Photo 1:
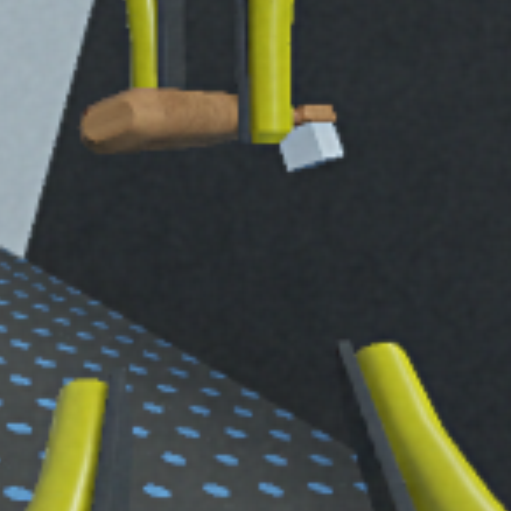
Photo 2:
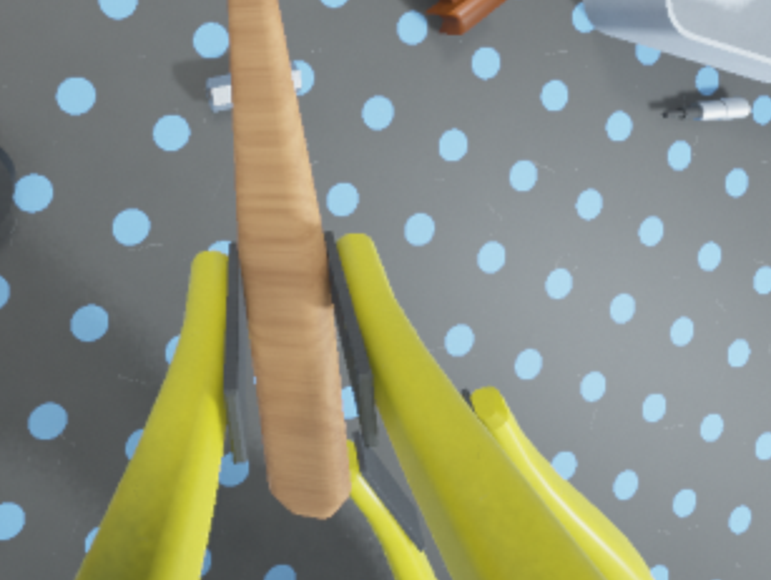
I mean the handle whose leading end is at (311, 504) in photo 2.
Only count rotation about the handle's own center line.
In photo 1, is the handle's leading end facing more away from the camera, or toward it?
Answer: Toward
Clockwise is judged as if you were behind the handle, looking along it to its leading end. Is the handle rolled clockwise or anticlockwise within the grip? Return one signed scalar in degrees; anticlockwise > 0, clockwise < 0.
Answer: -18.3
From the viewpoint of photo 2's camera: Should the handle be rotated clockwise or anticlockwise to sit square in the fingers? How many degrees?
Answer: 18.3° anticlockwise
